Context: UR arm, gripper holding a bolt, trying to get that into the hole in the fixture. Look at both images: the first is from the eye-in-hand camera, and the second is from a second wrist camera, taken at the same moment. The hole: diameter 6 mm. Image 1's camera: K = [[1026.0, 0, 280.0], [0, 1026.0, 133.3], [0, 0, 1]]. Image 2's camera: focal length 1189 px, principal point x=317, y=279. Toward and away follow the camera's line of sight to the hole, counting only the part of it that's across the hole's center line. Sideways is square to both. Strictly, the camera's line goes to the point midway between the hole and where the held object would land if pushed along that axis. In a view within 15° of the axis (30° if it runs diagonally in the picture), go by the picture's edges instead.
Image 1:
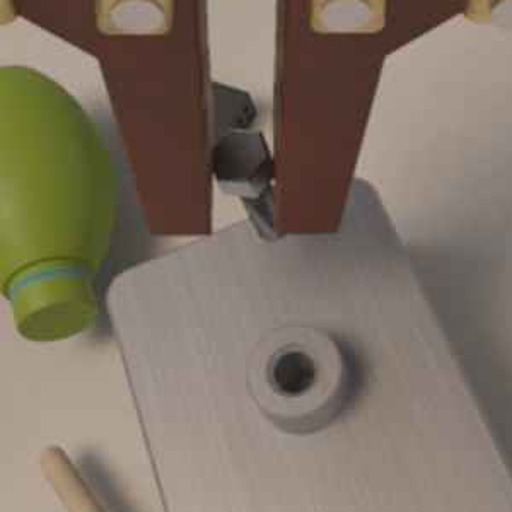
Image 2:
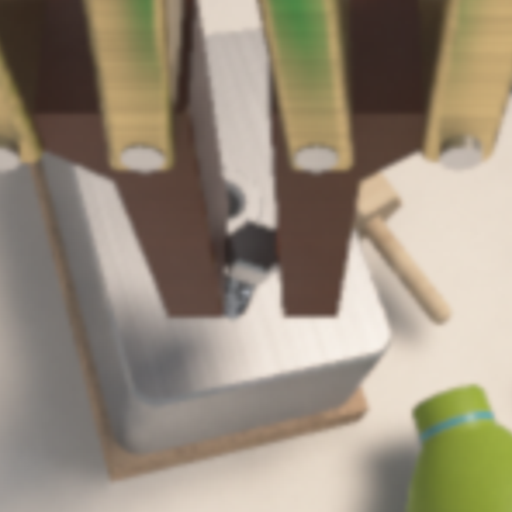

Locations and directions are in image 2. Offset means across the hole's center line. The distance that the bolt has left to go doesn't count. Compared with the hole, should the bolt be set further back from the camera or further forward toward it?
Further back

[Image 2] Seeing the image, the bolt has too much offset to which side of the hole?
The right

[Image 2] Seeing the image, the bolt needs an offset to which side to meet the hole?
The left
